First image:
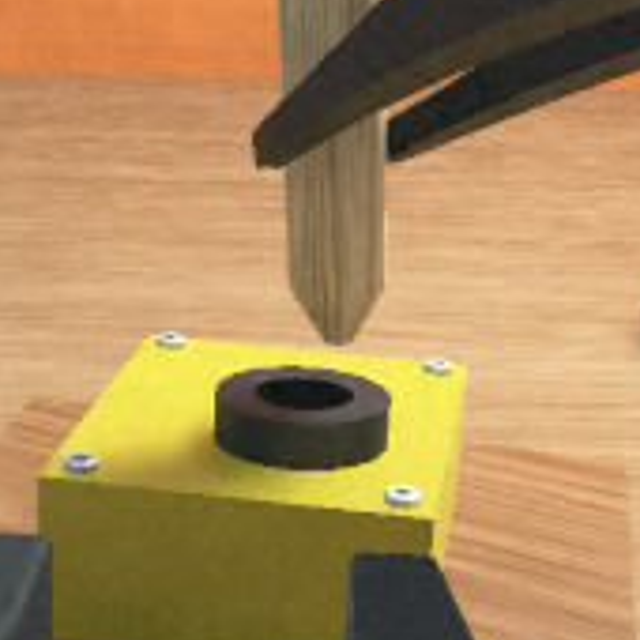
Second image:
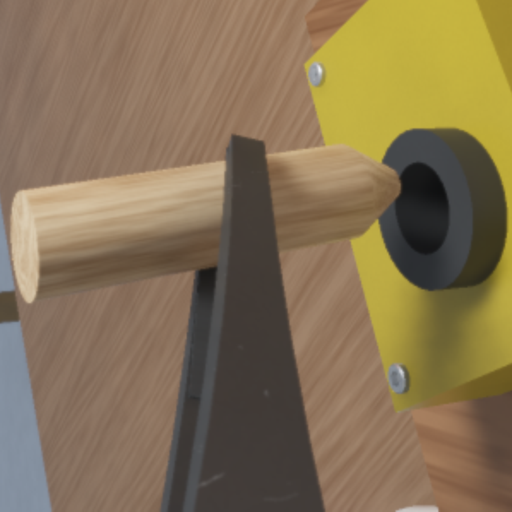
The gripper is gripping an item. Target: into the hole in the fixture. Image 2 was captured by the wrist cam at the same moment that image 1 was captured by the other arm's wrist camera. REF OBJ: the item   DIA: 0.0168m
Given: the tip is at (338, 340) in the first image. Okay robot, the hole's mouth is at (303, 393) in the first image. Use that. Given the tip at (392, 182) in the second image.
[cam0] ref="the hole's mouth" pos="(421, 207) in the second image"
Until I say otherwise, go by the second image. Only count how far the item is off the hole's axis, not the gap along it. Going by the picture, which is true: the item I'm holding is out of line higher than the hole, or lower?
higher
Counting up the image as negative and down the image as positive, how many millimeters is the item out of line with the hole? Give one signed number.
-4.8 mm
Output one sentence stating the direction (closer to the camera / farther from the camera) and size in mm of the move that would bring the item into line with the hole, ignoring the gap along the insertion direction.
Move it 3.7 mm farther from the camera.
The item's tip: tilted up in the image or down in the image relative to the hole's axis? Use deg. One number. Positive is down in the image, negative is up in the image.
-6
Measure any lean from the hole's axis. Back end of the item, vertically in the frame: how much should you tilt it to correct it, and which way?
6°, up
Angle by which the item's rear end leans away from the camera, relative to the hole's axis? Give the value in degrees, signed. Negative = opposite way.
+2
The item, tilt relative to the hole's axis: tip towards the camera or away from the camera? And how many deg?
2 degrees towards
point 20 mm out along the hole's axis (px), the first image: (309, 279)
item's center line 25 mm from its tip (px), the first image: (335, 197)
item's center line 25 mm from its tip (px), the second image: (275, 203)
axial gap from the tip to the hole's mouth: 0.90 cm
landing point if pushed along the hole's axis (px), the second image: (430, 181)
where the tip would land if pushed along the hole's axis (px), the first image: (335, 390)
